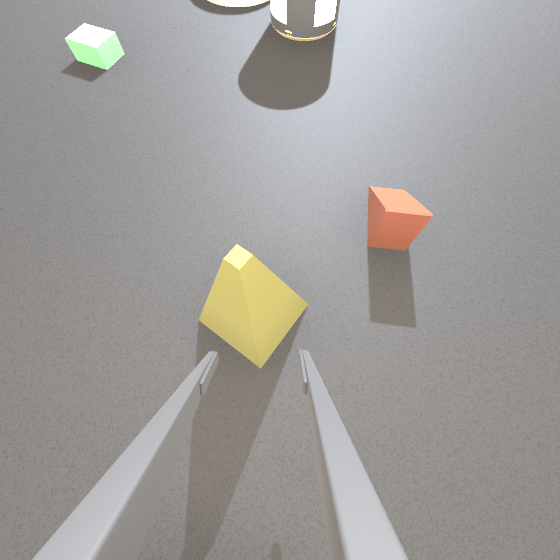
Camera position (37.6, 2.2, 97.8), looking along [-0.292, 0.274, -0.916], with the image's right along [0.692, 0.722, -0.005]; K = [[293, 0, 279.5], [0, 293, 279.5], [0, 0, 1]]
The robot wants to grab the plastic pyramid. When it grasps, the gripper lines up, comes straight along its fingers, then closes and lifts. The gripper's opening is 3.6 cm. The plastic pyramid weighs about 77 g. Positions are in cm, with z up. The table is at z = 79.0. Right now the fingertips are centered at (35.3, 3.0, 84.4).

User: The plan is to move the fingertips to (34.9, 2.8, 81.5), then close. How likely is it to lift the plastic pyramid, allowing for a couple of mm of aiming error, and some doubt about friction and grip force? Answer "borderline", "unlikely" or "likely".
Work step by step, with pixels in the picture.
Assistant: Open fingertips: (222, 361) and (288, 360)
Their height above the table: 2.5 cm
Way in: clear.
Between the pads: nothing. They close 0.8 cm short of it.
Answer: unlikely

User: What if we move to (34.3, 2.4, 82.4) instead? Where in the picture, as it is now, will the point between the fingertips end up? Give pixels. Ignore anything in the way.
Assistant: (240, 355)

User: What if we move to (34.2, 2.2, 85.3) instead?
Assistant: (227, 344)

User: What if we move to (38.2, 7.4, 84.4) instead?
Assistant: (373, 334)

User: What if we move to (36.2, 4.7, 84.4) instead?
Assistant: (300, 341)

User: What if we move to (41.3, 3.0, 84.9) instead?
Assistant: (366, 471)

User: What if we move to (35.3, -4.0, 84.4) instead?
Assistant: (124, 483)

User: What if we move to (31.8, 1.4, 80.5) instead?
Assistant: (203, 341)
